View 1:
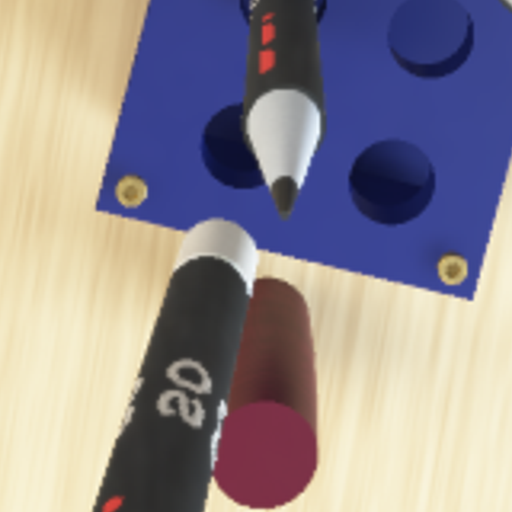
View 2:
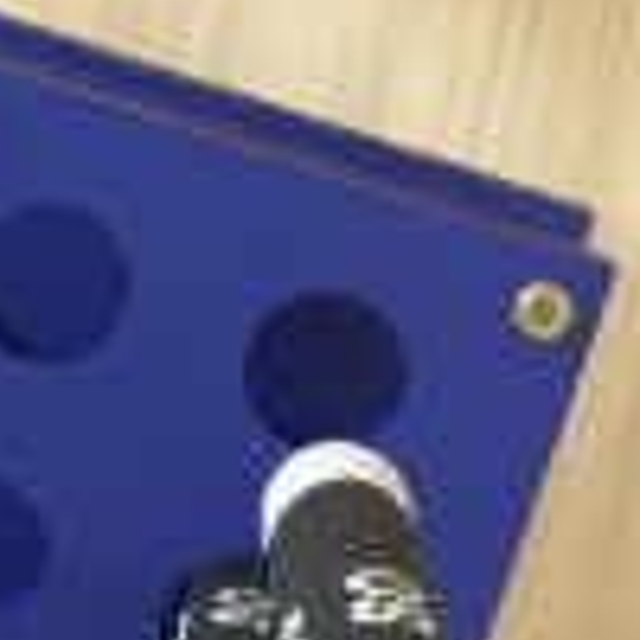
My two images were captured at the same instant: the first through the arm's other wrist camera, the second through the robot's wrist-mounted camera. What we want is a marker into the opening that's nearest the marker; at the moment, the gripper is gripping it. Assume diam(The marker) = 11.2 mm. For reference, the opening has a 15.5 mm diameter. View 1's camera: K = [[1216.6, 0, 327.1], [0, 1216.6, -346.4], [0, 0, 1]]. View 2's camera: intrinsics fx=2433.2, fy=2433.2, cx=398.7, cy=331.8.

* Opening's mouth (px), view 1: (244, 146)
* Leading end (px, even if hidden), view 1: (219, 253)
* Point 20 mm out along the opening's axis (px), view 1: (240, 199)
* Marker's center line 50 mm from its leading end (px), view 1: (150, 507)
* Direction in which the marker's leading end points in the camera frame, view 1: [0.06, -0.03, 1.00]
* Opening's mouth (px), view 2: (325, 372)
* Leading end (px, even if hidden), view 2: (335, 509)
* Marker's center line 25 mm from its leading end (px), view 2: (357, 611)
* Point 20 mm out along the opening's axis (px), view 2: (316, 425)
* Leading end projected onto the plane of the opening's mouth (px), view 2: (350, 389)
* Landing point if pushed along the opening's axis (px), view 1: (230, 138)
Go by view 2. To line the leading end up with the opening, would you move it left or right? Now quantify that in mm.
Left, 2.3 mm
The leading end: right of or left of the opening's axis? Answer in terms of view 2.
Right
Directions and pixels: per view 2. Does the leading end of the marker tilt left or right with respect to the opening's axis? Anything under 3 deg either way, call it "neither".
Left
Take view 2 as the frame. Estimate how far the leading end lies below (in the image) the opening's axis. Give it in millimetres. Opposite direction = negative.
1.6
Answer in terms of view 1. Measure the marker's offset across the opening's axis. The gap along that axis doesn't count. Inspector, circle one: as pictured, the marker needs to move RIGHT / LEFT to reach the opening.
Right
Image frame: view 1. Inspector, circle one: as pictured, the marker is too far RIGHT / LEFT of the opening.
Left
